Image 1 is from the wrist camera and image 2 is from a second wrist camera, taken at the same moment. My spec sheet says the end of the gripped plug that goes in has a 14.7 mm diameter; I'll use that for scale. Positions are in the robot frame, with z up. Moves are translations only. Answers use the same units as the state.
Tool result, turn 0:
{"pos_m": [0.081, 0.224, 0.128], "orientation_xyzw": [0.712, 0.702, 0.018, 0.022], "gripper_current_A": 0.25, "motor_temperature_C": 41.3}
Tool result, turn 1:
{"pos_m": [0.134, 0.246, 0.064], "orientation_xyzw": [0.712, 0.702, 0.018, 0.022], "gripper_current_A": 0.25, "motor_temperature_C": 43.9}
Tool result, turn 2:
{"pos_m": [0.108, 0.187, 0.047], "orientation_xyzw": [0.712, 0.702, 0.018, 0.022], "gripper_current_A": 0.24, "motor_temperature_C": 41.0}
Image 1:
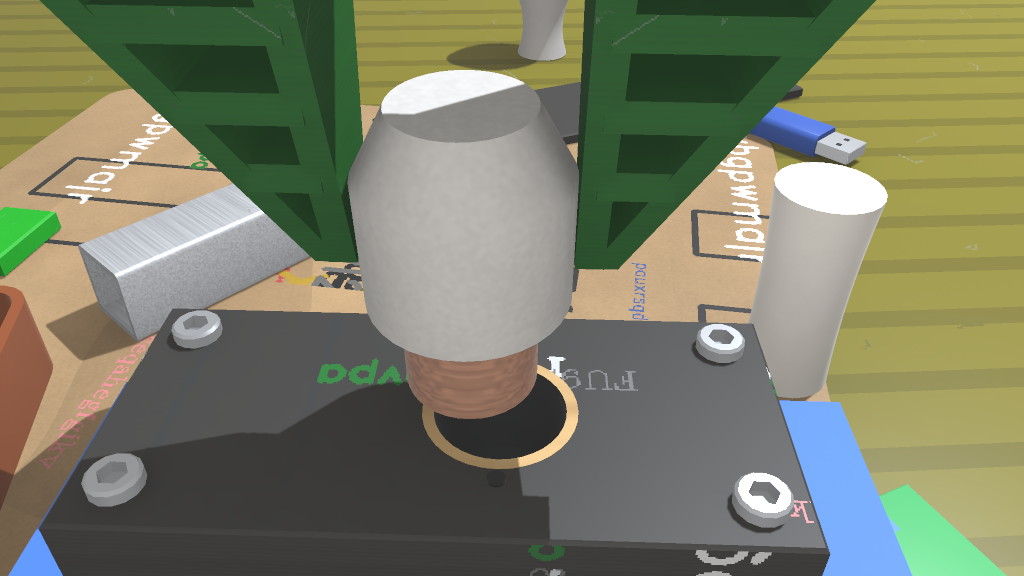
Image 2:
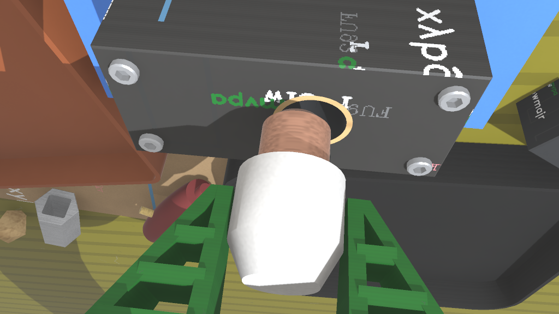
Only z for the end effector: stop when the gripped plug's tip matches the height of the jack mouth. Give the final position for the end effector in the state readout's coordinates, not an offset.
[0.108, 0.187, 0.045]
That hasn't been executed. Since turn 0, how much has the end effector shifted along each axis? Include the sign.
[0.027, -0.037, -0.081]
